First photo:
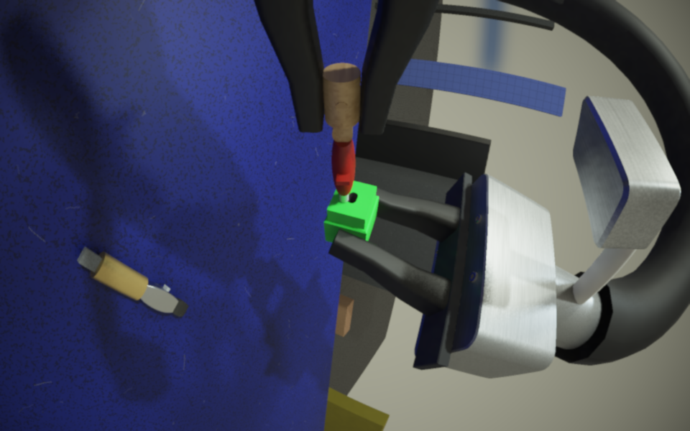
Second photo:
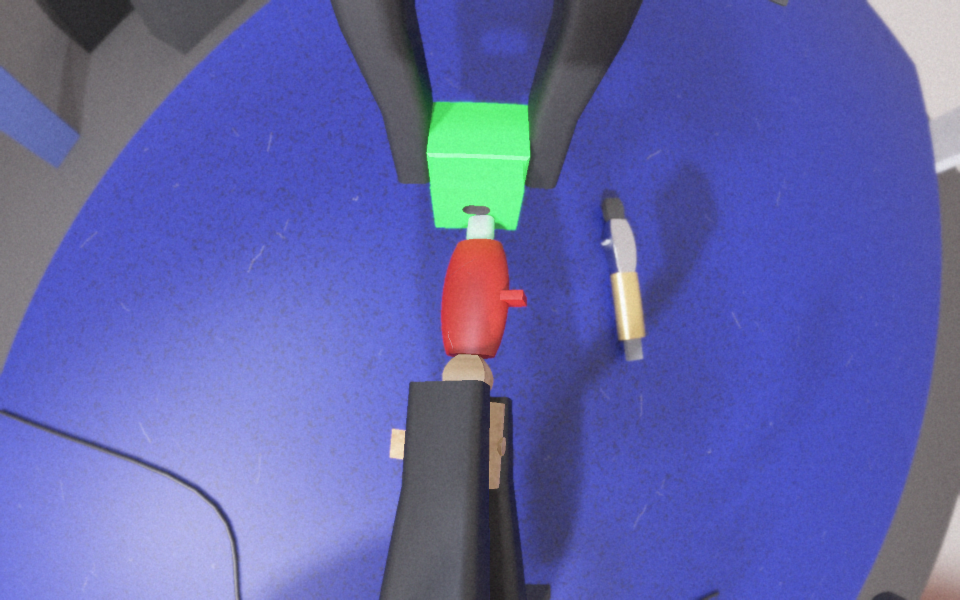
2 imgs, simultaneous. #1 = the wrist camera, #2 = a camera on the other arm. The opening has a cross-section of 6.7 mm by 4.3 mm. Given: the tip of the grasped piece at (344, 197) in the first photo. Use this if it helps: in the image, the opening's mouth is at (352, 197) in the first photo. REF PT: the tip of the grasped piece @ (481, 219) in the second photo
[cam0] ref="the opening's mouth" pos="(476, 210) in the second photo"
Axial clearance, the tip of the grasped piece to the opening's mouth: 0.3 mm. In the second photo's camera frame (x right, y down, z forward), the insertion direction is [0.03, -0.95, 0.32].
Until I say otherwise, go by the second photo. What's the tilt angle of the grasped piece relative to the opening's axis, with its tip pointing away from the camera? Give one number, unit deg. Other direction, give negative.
-1.6
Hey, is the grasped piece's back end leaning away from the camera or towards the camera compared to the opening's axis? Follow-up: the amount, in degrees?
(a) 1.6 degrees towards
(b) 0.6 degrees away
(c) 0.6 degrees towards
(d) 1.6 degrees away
d
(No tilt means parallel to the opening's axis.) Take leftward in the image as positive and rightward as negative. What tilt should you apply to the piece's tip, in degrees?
2.8°
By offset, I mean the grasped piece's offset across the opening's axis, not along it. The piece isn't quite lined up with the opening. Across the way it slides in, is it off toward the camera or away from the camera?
away
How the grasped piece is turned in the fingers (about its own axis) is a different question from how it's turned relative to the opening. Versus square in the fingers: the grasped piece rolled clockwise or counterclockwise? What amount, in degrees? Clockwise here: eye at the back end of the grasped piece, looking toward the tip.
0.1 degrees clockwise
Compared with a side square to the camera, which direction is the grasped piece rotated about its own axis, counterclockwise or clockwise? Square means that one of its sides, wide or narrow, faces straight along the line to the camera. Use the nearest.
counterclockwise
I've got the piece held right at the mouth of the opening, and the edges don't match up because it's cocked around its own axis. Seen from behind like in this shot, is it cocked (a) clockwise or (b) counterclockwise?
b
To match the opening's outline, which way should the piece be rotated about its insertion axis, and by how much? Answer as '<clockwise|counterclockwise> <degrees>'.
clockwise 17.4
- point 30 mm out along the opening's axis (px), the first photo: (354, 148)
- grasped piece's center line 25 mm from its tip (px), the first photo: (343, 155)
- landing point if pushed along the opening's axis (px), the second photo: (481, 218)
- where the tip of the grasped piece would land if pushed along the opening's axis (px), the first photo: (344, 198)
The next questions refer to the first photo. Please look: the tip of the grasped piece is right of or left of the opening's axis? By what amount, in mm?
3.8 mm left
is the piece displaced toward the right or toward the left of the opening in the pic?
toward the left
